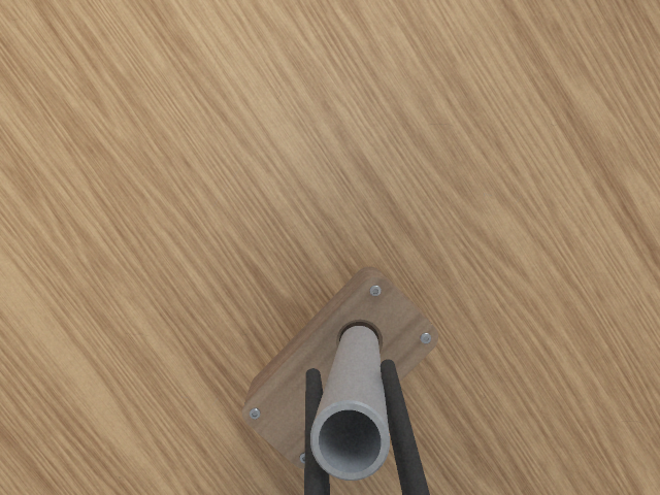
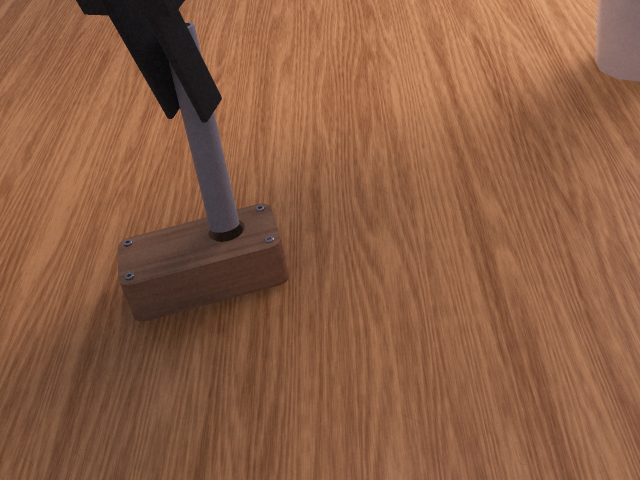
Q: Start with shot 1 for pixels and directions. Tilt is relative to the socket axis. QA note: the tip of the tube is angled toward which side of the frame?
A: Right

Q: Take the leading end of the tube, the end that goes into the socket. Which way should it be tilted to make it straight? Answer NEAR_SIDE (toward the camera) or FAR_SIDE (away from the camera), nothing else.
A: NEAR_SIDE

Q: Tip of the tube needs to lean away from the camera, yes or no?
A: No
